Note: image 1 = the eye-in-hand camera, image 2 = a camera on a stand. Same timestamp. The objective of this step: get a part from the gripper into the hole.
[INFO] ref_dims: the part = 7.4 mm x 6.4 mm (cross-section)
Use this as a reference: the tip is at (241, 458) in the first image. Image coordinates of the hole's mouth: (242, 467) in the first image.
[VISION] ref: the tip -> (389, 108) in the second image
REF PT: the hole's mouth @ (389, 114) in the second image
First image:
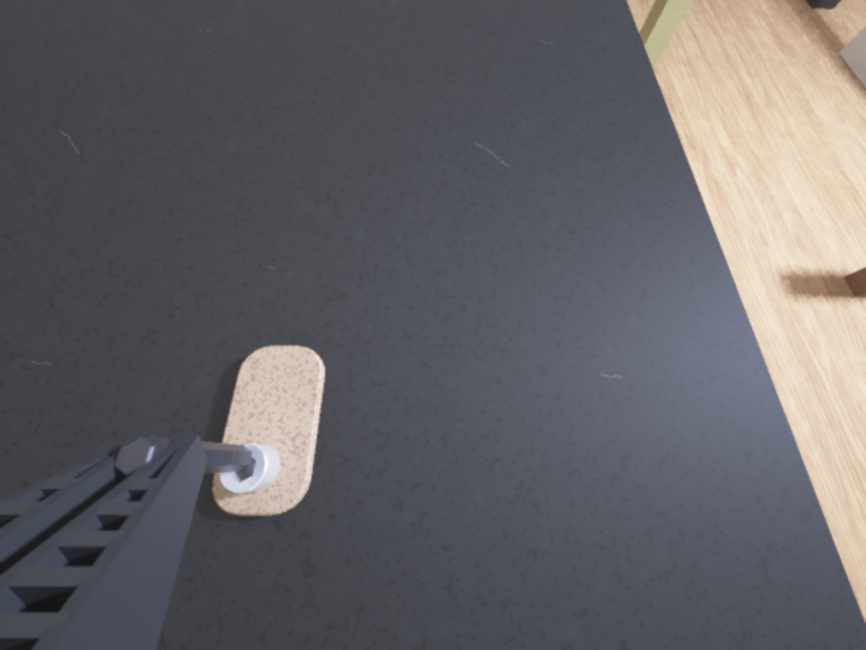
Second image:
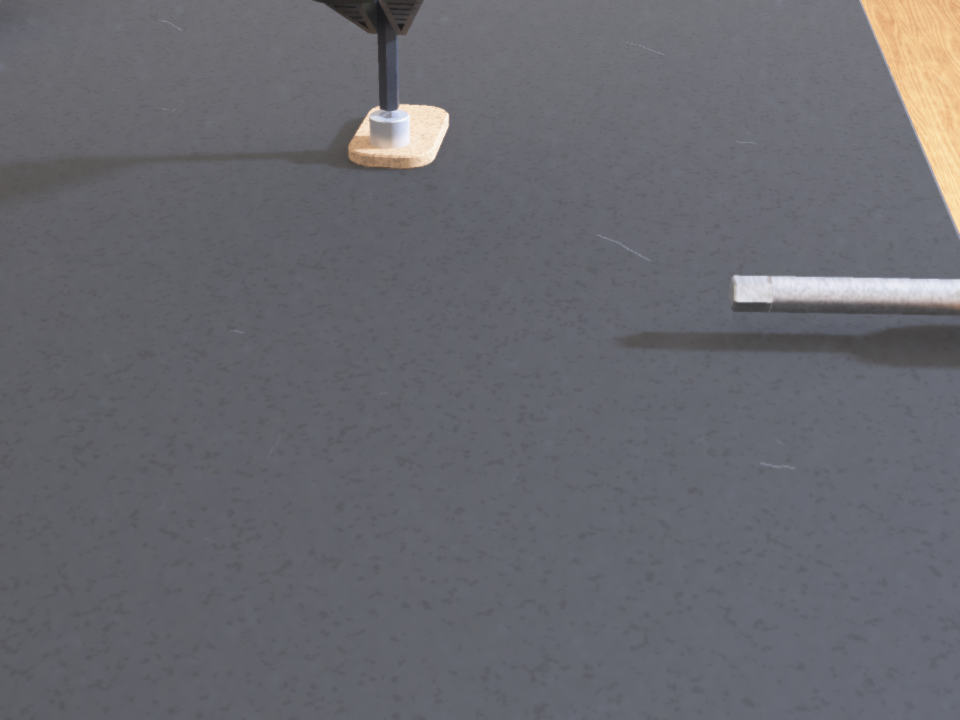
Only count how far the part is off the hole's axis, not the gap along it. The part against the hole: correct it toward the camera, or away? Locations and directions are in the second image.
toward the camera
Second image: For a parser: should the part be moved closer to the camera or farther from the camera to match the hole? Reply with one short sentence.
It should be moved closer to the camera.
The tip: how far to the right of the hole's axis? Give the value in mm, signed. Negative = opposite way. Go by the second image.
+0.1
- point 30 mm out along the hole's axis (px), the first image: (171, 470)
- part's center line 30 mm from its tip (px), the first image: (168, 457)
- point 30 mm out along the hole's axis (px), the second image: (387, 30)
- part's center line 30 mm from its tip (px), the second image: (387, 24)
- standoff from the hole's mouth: 1.4 mm
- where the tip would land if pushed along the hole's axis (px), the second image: (389, 112)
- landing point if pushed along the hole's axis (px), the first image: (243, 458)
